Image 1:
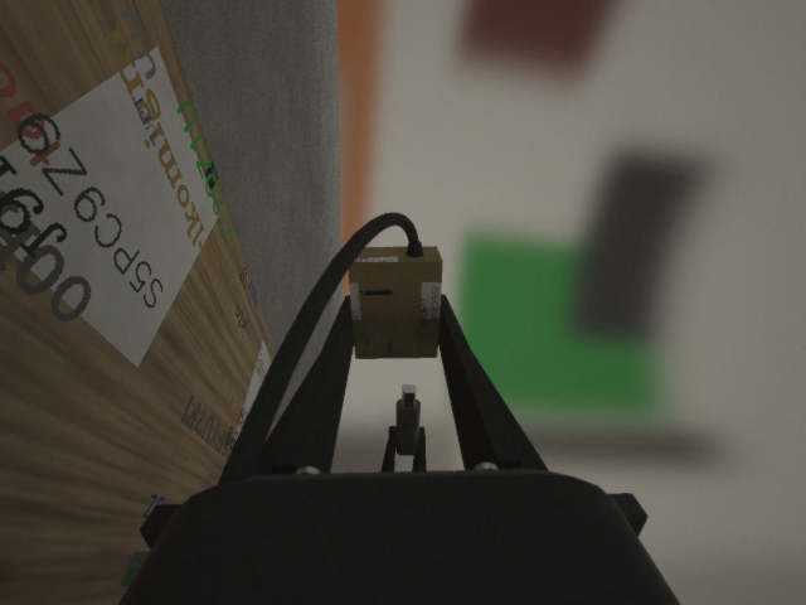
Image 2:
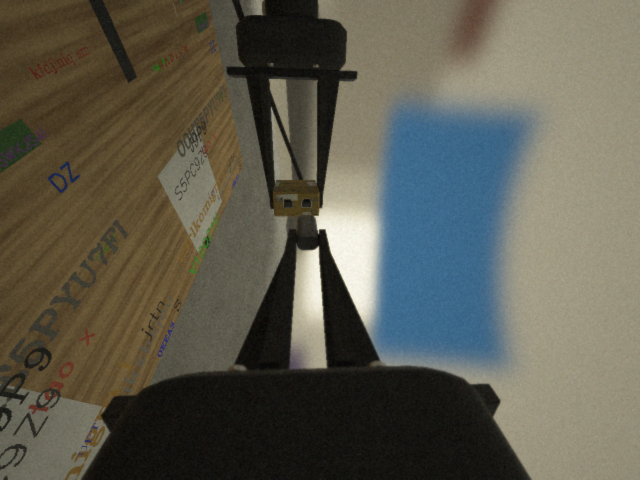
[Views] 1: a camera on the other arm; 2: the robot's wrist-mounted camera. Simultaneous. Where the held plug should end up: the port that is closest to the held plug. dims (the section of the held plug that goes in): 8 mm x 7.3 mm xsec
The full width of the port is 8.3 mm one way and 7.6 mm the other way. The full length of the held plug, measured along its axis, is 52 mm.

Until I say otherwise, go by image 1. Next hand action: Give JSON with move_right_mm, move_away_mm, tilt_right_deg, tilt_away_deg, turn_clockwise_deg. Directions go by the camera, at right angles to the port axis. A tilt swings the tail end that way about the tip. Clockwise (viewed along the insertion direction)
{"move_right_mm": 1.8, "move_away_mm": -1.9, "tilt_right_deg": 2, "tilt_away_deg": 0, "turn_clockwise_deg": 0}
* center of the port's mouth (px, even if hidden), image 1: (413, 348)
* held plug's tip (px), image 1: (409, 388)
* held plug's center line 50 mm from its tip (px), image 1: (406, 447)
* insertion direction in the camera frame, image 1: [0.00, -0.89, -0.45]
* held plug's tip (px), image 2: (306, 216)
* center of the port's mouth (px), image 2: (306, 203)
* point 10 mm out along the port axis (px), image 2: (307, 206)
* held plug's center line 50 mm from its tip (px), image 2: (307, 242)
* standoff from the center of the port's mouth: 29.8 mm
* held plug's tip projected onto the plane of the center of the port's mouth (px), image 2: (304, 205)
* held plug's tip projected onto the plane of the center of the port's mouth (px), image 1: (409, 346)
